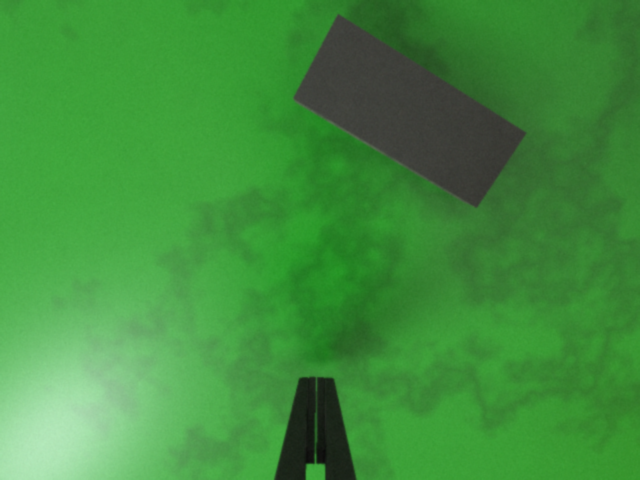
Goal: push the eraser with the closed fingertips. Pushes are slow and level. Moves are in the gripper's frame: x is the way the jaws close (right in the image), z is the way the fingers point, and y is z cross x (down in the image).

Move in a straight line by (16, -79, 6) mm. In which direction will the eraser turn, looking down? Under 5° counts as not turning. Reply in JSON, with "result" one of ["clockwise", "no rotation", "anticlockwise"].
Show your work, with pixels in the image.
The push goes from (316, 383) to (388, 79).
In the image, it goes mostly up.
The center of mass is at (406, 116).
The push's line passes left of the center of mass.
Pushing up, left of the center of mass, turns it clockwise.
Answer: {"result": "clockwise"}

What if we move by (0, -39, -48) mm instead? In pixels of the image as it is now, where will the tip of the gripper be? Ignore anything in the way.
(316, 359)
